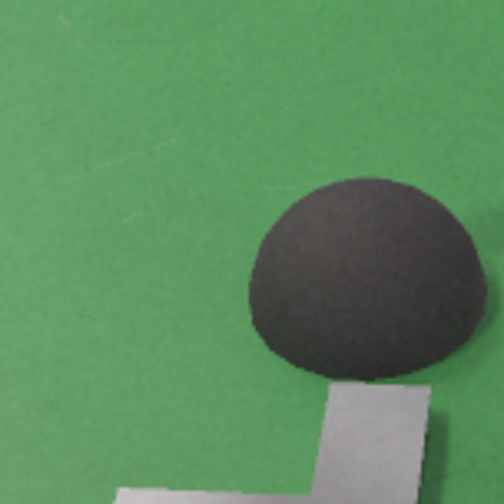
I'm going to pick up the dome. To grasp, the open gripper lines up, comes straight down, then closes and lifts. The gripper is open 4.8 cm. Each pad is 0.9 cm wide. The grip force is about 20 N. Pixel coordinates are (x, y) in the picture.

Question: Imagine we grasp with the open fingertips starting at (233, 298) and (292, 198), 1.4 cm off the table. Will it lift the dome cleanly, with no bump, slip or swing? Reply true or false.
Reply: false
